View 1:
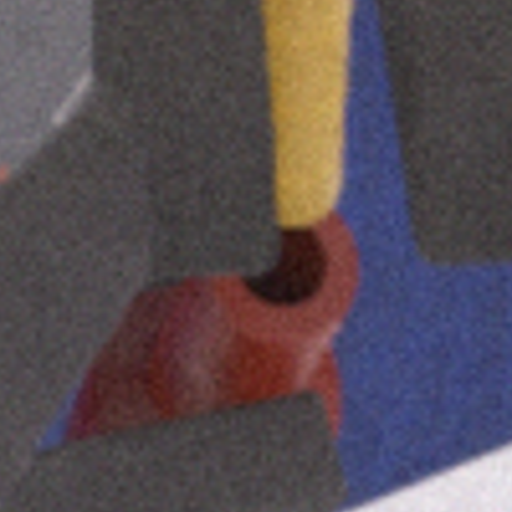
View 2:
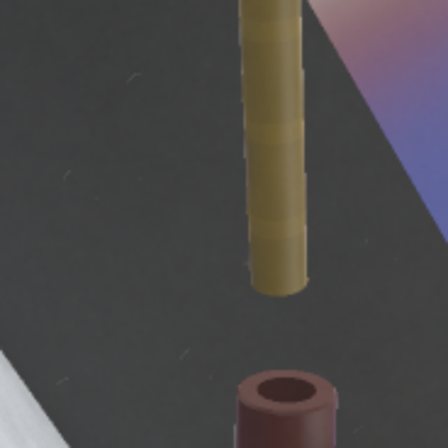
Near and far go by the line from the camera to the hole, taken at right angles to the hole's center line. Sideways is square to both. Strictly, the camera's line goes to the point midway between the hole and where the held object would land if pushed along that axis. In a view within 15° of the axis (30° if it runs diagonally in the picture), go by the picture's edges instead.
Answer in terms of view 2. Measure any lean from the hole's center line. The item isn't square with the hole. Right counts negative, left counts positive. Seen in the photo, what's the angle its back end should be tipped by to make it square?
-3°
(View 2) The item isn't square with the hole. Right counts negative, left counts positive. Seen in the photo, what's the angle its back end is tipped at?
3°
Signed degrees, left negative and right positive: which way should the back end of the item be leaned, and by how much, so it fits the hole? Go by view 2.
+3°
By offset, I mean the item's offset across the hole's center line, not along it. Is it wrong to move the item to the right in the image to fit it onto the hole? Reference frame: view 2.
No
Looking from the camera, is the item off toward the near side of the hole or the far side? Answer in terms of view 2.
Near side
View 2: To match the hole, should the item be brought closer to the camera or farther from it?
Farther
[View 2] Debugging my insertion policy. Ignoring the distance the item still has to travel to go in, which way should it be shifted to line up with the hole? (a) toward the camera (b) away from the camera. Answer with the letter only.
b
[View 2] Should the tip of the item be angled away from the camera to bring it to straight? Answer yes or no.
no
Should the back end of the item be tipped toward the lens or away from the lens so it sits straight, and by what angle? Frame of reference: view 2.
Away from the lens, 9°
